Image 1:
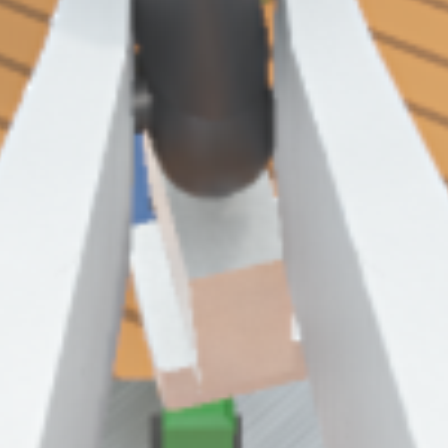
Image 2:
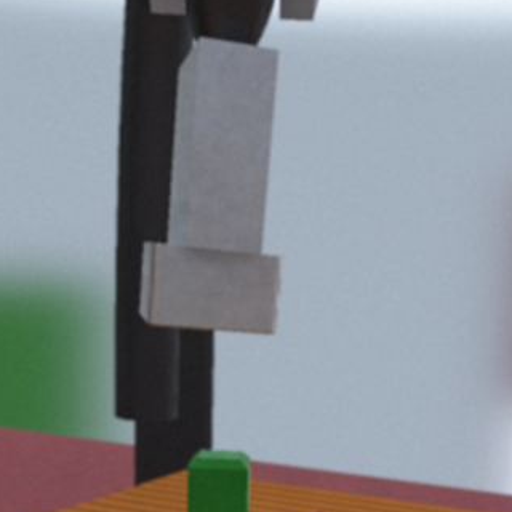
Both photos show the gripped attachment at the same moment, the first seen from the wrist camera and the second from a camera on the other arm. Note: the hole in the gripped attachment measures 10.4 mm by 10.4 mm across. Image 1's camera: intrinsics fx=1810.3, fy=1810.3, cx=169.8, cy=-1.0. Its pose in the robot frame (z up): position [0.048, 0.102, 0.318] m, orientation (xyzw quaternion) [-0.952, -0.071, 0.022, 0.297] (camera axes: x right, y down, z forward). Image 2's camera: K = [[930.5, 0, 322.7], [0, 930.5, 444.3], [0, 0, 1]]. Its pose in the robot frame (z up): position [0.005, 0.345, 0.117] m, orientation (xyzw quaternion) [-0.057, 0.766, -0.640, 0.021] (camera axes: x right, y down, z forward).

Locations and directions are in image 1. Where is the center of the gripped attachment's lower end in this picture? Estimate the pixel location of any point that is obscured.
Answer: (223, 323)
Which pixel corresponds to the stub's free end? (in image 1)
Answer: (198, 390)
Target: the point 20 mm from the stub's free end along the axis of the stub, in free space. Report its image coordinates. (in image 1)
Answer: (200, 328)
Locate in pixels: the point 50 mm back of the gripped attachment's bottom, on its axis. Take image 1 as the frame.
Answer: (206, 111)
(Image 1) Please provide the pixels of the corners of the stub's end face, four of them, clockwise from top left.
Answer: (173, 366), (223, 366), (224, 414), (173, 414)
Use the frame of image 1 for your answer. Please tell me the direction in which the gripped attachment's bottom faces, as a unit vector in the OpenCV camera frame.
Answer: [0.06, 0.58, 0.81]
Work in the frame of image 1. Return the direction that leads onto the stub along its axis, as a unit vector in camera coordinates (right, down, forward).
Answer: [0.00, 0.57, 0.82]
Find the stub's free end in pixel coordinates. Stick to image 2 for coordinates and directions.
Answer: (220, 454)
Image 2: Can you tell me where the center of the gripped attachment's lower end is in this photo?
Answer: (205, 324)
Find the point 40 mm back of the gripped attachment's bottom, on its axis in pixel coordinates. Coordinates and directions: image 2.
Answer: (225, 60)
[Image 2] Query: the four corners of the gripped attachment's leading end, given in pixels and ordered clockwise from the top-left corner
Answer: (139, 314), (254, 323), (277, 335), (148, 325)
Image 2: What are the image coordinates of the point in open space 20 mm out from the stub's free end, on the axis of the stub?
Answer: (223, 332)
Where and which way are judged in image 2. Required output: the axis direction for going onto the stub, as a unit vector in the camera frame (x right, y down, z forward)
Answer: [-0.04, 0.98, 0.18]
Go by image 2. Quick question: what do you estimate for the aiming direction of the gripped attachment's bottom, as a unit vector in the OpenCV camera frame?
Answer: [-0.10, 0.98, 0.20]
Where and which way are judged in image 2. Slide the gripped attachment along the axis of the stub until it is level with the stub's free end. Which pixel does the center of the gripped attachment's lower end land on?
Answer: (203, 453)
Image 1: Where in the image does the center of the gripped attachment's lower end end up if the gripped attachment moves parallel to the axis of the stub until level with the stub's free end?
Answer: (219, 390)
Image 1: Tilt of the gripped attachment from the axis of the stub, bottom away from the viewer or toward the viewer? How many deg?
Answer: Toward, 0.9°
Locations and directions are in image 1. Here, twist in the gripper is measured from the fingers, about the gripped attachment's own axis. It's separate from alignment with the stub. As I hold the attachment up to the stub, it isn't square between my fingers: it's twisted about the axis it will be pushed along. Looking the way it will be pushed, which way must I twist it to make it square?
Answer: Clockwise
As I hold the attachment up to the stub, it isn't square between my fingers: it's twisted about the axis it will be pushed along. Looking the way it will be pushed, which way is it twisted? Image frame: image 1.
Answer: Counterclockwise
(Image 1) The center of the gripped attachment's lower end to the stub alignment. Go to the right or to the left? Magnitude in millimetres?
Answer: Left, 2.8 mm
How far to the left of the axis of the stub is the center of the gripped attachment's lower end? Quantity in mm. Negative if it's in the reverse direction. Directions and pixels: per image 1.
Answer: -2.8
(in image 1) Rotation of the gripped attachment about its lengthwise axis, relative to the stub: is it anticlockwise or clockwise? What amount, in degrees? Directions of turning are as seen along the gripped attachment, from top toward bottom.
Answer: Anticlockwise, 12.9°
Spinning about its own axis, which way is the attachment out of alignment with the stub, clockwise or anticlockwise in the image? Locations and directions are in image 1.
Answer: It's out anticlockwise.
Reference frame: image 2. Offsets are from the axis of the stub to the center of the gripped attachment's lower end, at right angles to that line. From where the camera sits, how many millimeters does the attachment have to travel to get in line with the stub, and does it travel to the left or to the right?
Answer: 2.8 mm, to the right
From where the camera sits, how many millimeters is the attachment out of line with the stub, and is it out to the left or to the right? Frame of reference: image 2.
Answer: 2.8 mm, to the left
